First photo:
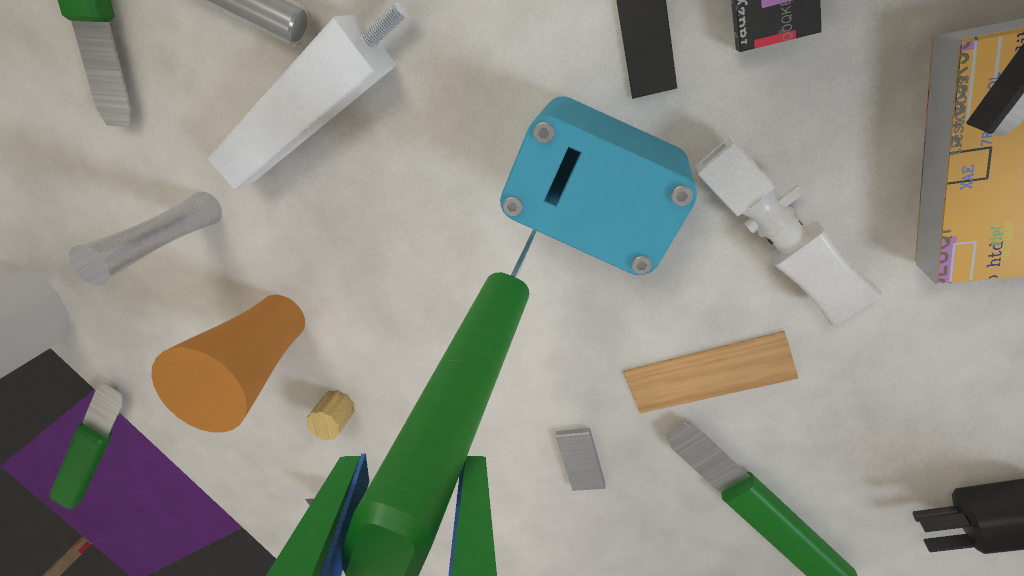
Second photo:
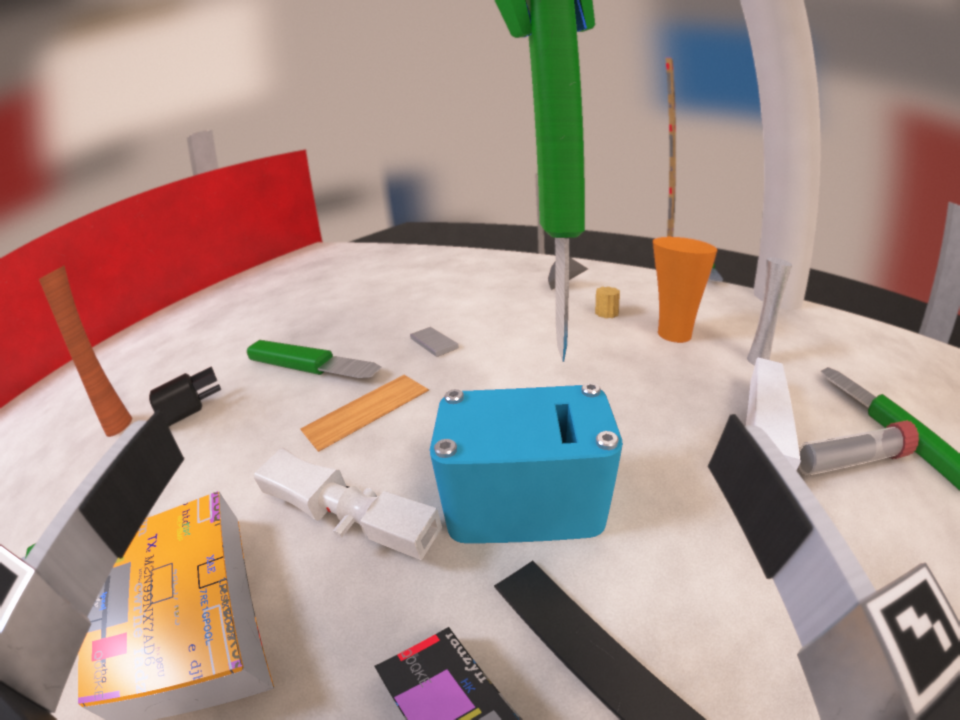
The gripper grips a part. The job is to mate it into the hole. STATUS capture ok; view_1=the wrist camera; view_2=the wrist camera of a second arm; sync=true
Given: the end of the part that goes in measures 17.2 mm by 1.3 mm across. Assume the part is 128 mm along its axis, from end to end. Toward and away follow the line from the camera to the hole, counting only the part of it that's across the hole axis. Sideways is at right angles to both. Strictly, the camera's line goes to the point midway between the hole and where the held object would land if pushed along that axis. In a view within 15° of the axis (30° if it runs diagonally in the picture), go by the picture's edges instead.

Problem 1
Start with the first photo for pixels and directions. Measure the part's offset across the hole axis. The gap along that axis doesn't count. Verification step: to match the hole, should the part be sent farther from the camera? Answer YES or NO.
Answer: NO
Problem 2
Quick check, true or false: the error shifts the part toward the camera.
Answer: False
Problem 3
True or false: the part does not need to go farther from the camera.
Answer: True
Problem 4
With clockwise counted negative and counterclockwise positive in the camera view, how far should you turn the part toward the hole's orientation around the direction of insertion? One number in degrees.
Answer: -1.8°
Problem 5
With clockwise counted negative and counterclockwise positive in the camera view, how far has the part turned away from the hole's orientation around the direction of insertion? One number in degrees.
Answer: +1.8°
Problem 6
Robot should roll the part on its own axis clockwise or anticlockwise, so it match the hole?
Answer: clockwise
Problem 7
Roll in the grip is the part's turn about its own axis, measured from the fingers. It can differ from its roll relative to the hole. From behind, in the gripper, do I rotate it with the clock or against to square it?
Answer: against
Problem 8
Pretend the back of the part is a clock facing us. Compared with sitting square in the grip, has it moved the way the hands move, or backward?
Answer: It has moved the way the hands move, 20.1°.
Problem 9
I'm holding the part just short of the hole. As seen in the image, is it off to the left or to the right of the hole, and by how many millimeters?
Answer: To the left, 1 mm
